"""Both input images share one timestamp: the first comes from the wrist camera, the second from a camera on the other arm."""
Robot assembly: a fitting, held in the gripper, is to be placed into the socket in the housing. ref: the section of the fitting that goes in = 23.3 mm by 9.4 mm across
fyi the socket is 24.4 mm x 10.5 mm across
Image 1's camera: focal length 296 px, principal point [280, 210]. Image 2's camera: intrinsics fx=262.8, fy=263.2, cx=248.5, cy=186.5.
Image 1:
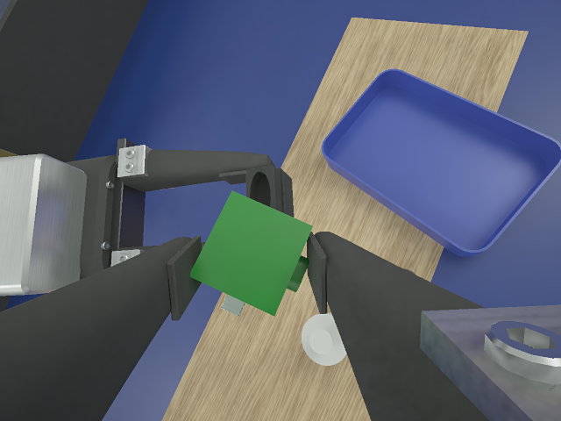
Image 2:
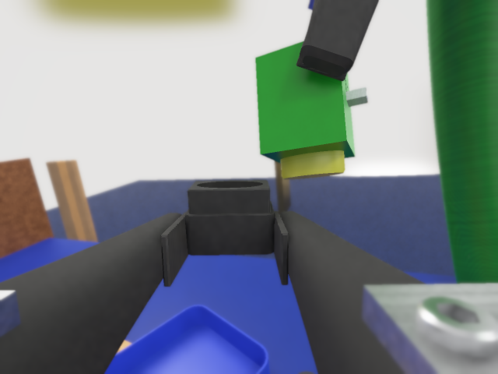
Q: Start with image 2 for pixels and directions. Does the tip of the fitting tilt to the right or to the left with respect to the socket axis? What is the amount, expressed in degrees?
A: right, 3 degrees
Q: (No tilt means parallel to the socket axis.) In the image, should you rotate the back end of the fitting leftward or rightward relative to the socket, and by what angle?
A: Rightward, 3°
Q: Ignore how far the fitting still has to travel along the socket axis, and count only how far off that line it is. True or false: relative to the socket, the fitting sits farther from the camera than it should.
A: True
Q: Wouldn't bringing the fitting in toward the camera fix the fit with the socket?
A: Yes
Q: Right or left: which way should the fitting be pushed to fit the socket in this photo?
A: It should be pushed to the left.
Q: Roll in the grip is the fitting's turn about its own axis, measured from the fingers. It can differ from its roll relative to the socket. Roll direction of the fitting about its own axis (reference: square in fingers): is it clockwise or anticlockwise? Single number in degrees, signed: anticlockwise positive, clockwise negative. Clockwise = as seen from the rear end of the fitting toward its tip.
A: -26
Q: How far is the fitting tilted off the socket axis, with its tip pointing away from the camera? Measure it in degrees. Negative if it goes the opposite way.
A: -20
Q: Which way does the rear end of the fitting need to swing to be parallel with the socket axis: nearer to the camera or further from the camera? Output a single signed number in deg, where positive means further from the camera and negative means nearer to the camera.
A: -20
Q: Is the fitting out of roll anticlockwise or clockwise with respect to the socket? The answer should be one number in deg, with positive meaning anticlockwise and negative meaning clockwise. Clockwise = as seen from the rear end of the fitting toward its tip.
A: -26
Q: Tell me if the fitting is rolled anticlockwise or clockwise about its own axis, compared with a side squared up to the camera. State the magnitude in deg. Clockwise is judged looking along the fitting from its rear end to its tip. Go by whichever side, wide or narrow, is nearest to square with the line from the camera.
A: clockwise, 13 degrees
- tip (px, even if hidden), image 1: [259, 260]
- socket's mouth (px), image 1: [260, 196]
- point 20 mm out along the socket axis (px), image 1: [240, 184]
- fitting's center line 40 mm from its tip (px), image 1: [253, 251]
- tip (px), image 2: [312, 176]
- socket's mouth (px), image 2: [230, 184]
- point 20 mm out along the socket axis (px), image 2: [228, 128]
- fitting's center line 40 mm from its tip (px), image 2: [304, 72]
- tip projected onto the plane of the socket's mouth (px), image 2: [311, 183]
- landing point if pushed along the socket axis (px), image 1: [262, 261]
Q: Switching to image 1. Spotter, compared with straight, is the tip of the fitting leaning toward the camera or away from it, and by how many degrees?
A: Away from the camera, 19°
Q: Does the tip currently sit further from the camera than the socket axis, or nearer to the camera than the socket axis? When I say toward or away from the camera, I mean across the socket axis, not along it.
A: nearer
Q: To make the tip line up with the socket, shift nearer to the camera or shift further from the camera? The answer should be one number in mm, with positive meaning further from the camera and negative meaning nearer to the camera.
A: 11.1
